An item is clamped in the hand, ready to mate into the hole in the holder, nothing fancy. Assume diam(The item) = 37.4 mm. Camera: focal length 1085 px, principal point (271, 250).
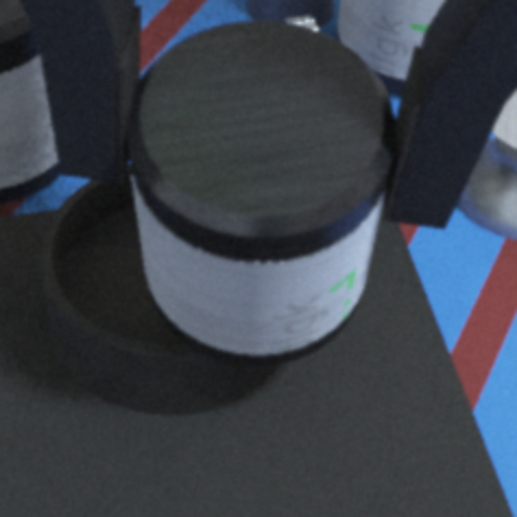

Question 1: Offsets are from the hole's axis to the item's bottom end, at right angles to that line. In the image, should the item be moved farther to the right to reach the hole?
No
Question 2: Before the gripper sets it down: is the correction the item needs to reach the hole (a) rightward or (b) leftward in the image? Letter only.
b
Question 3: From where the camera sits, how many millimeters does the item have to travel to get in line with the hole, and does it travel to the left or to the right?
14.6 mm, to the left
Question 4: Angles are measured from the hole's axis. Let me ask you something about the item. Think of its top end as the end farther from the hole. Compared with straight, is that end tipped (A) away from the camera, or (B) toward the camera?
B
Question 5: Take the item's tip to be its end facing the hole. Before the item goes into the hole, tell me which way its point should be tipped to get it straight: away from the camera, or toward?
Toward
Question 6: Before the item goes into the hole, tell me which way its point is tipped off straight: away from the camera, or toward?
Away
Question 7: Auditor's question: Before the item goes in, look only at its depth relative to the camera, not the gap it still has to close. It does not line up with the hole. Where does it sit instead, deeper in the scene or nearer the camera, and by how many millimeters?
Nearer the camera, 8.1 mm
